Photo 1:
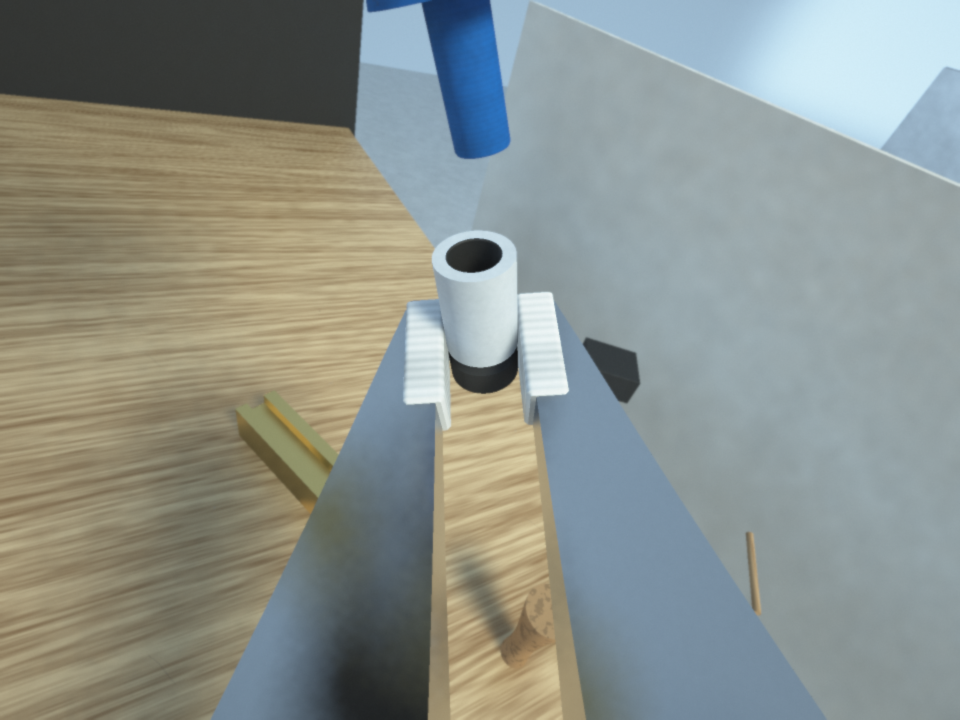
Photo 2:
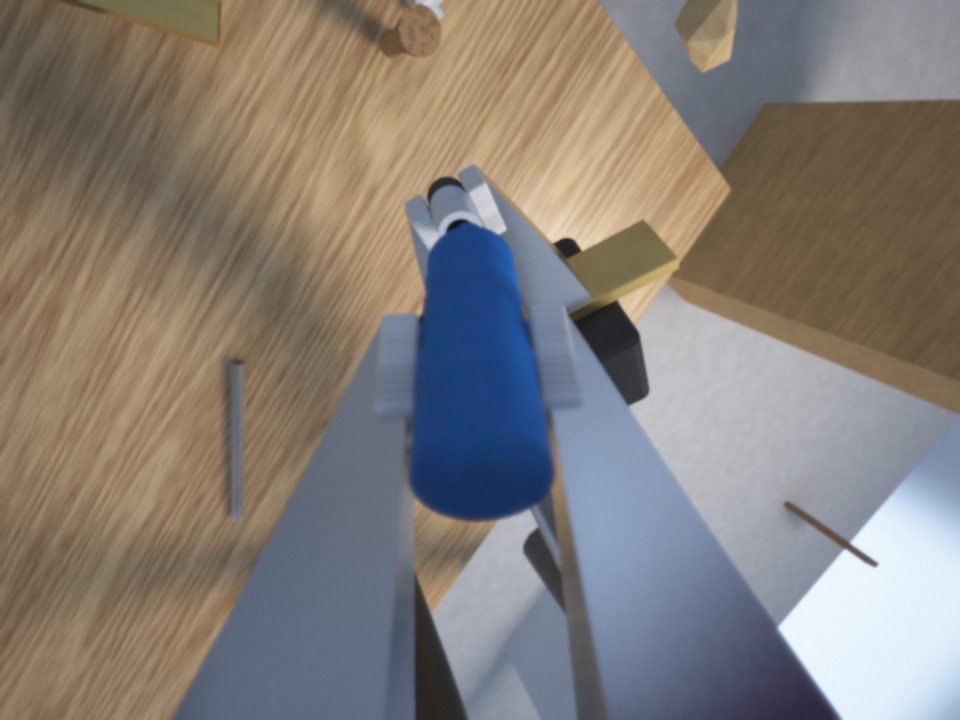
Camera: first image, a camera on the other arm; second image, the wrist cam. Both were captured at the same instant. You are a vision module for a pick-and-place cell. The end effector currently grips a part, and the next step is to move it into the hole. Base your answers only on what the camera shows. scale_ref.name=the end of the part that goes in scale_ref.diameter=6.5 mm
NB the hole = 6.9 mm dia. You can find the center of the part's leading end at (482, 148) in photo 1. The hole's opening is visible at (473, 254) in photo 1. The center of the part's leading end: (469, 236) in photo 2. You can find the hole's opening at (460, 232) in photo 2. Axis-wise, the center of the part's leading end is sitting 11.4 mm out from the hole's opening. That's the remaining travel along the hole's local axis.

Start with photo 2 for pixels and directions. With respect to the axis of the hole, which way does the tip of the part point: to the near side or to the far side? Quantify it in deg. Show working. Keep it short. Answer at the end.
Tip at (469, 236)
50 mm back along its center line: (477, 390)
If it were straight, that would be at (535, 402)
The difference has a component of 27.4 px to the near side
At about 4.86 px/mm, that's 27.4 / 4.86 = 5.6 mm
Its tail end leans asin(5.6 / 50) = 6° that way, so its tip points to the far side
Answer: far side, 6°
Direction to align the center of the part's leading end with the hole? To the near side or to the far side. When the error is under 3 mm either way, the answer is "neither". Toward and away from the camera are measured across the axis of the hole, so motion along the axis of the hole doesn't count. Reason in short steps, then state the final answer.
Photo 2: tip at (469, 236), hole at (460, 232)
Photo 1: tip at (482, 148), hole at (473, 254)
Let g be the gap along the axis, d the offset away from photo 2's camera, and s the offset to the right in photo 2
s ≈ 1.6 mm
In photo 2 it looks 1.3 mm out along the axis: 0.47 g + 0.88 d - 0.01 s = 1.3
In photo 1 it looks 11.8 mm out along the axis: 0.81 g - 0.58 d - 0.08 s = 11.8
Solving: g = 11.4 mm, d = -4.6 mm
Answer: far side
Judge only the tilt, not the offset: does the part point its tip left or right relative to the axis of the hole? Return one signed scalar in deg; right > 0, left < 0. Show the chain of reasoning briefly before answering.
Tip at (469, 236)
50 mm back along its center line: (477, 390)
If it were straight, that would be at (535, 402)
The difference has a component of 48.6 px left
At about 7.3 px/mm, that's 48.6 / 7.3 = 6.7 mm
Its tail end leans asin(6.7 / 50) = 8° that way, so its tip points right
Answer: 8
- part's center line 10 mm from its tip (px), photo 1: (464, 46)
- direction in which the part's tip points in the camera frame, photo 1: [0.19, 0.74, 0.65]
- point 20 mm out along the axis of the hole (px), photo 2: (476, 276)
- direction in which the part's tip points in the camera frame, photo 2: [-0.04, -0.62, 0.78]
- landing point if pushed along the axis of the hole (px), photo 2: (460, 213)
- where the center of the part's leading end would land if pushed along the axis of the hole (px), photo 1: (488, 233)
